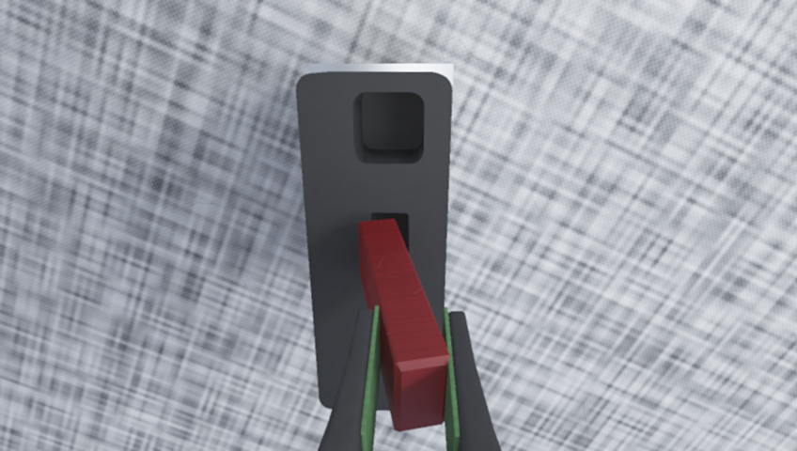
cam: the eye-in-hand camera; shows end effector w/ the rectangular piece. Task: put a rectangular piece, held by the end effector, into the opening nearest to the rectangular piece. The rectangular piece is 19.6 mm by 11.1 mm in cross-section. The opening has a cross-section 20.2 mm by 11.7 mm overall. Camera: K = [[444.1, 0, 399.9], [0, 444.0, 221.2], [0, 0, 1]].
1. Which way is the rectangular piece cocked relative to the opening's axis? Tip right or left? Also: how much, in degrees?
left, 14 degrees

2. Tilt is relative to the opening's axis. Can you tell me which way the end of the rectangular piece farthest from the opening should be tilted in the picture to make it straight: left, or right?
Left

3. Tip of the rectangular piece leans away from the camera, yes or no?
No

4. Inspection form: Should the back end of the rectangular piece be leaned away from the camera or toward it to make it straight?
The back end should be leaned 7° toward the camera.

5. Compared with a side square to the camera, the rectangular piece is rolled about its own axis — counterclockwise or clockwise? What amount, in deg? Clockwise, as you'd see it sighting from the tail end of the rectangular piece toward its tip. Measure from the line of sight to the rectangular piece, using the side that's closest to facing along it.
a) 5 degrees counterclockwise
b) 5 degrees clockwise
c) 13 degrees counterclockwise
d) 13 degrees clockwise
d

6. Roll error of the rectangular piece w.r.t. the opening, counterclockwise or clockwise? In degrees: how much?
0 degrees
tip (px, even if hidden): (376, 246)
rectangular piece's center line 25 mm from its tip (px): (391, 295)
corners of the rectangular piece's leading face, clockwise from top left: (361, 222), (391, 220), (391, 268), (362, 271)
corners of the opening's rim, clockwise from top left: (370, 213), (408, 213), (407, 272), (371, 272)
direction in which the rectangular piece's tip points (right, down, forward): [-0.20, -0.47, 0.86]
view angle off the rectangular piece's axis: 33 degrees
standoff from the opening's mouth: 3 mm
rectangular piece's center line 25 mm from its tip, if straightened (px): (369, 283)
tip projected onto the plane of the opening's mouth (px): (377, 243)
